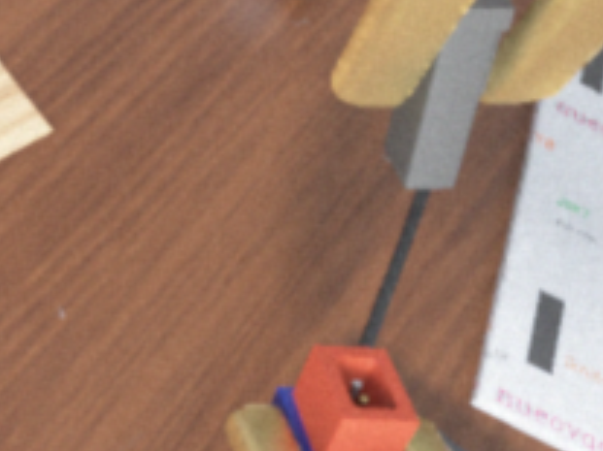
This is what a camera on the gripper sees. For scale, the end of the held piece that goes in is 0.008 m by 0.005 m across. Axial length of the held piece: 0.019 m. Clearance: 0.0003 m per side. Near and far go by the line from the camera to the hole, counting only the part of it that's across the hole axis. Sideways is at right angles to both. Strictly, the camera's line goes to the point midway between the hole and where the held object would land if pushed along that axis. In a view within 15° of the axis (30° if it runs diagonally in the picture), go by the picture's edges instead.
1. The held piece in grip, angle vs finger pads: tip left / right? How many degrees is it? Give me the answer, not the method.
0 degrees
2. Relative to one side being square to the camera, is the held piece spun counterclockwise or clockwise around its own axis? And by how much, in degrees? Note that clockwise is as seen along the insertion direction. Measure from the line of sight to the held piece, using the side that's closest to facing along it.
counterclockwise, 24 degrees
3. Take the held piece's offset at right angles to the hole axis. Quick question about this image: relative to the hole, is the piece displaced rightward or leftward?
It's displaced leftward.
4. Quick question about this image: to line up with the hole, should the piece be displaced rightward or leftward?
It should be displaced rightward.
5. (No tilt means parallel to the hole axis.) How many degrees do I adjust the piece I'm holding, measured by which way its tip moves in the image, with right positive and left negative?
-9°
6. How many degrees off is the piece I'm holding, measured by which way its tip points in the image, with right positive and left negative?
9°
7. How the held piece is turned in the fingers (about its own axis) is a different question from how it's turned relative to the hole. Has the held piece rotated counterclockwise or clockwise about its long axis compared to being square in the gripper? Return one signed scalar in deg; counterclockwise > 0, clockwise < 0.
0
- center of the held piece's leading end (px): [417, 169]
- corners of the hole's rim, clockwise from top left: [332, 356], [375, 358], [399, 410], [353, 407]
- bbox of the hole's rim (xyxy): [332, 356, 399, 410]
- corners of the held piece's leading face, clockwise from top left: [381, 150], [429, 148], [454, 189], [404, 190]
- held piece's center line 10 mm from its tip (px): [440, 79]
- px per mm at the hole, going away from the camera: 5.2
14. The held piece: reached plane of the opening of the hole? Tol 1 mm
no
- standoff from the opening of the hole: 28.3 mm
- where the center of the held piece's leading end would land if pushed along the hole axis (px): [326, 365]
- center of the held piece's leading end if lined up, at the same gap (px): [464, 186]
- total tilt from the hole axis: 9 degrees
